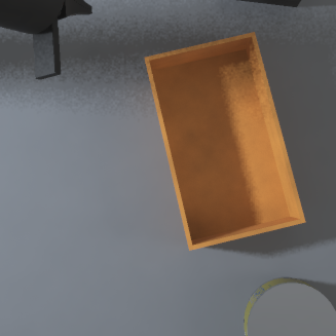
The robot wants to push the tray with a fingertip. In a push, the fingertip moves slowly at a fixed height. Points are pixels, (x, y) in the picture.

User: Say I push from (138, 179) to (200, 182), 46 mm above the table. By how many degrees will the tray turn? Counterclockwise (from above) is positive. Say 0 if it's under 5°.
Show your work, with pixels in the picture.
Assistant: In the picture, it goes mostly right.
The center of mass is at (220, 140).
The push's line passes below the center of mass.
Pushing right, below the center of mass, turns it counterclockwise.
Answer: 12
